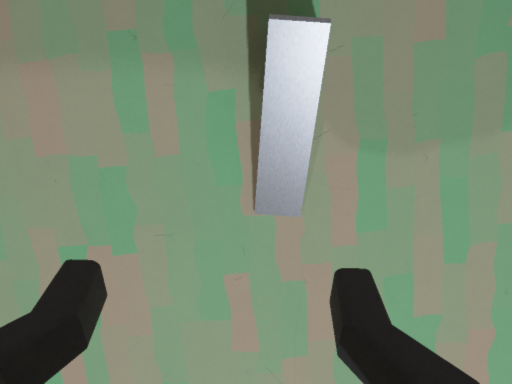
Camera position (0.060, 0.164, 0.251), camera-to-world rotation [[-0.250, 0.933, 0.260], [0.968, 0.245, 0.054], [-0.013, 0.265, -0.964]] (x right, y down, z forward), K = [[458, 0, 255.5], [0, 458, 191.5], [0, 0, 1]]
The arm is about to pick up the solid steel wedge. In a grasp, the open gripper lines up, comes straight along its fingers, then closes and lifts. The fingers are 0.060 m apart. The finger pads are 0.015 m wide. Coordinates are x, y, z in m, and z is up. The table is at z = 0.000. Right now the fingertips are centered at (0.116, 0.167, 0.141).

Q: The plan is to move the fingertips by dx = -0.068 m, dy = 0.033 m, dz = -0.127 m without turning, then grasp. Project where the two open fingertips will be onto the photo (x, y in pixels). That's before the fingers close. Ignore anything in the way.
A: (277, 59) and (399, 63)

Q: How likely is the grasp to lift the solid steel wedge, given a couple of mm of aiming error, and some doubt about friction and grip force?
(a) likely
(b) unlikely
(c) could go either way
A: b

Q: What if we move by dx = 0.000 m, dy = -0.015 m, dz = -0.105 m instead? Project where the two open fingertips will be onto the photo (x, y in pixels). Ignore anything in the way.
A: (145, 175) and (269, 178)

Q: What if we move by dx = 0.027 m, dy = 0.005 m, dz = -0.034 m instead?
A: (137, 308) and (308, 313)

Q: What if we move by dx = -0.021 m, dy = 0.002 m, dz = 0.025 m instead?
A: (88, 246) and (390, 255)

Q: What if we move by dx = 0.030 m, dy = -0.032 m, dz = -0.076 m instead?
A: (78, 244) and (214, 249)

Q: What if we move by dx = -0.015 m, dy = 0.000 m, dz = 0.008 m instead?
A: (103, 239) and (354, 247)

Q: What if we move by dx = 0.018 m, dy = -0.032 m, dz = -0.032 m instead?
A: (34, 262) and (211, 267)

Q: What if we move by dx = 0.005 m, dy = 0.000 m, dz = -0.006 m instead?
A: (108, 288) and (322, 294)
